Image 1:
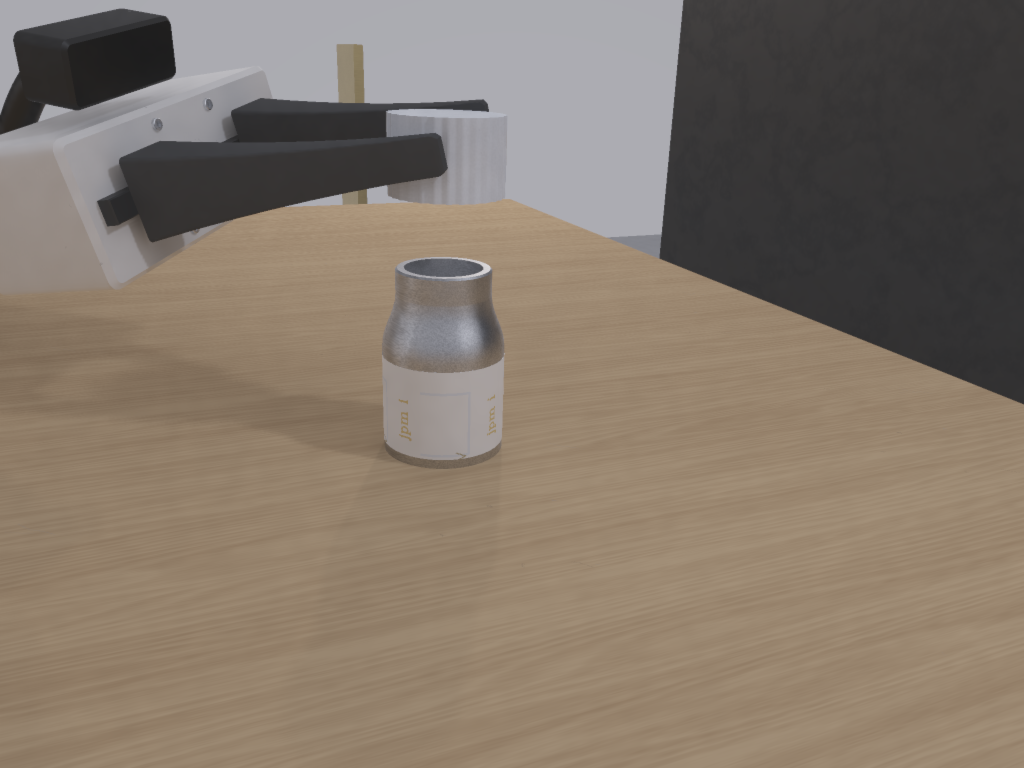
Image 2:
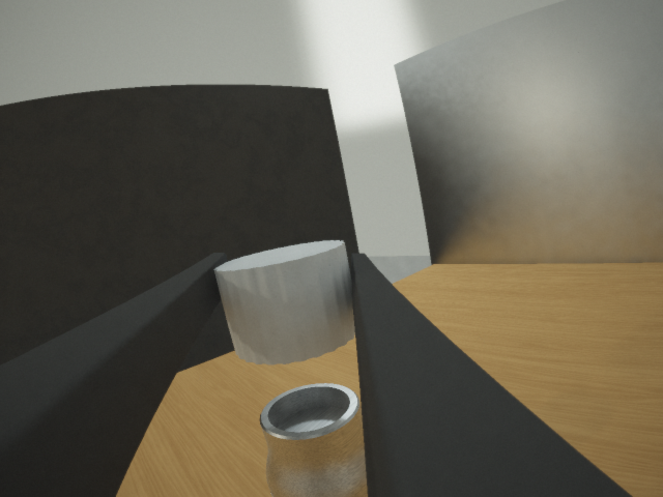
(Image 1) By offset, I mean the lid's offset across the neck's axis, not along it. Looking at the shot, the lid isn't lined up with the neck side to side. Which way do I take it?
Left
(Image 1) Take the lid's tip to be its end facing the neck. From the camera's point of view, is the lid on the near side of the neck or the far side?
The near side.
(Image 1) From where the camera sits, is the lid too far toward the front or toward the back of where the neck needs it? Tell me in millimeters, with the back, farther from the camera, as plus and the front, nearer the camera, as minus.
-2.5 mm
